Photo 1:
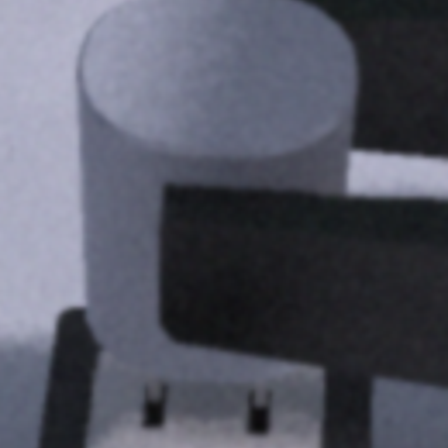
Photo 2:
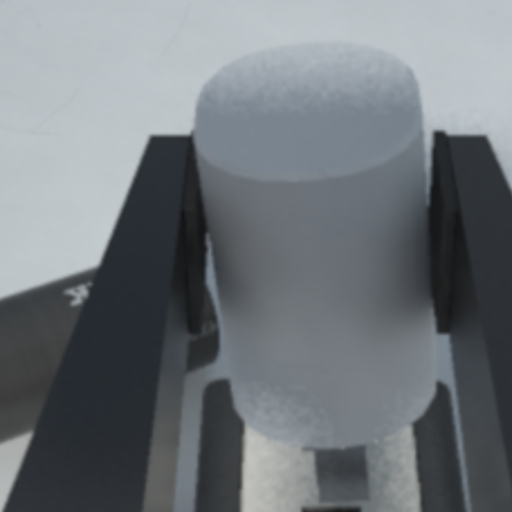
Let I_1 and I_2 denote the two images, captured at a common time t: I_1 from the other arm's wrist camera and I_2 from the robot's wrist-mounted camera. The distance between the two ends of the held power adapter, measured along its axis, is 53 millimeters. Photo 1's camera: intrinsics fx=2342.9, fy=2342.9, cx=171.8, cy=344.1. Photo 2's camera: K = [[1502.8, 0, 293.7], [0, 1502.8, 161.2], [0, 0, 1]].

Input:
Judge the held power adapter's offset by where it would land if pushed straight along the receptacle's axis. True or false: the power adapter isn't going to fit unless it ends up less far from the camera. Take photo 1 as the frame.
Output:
True
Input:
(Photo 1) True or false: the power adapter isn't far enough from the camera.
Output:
False
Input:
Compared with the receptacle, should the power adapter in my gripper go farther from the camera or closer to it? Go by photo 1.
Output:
It should go closer to the camera.
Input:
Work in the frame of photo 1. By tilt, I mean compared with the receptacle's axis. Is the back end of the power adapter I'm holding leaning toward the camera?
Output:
Yes.
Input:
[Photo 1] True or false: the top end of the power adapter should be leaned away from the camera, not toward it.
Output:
True
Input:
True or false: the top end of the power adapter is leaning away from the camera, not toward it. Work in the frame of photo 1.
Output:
False
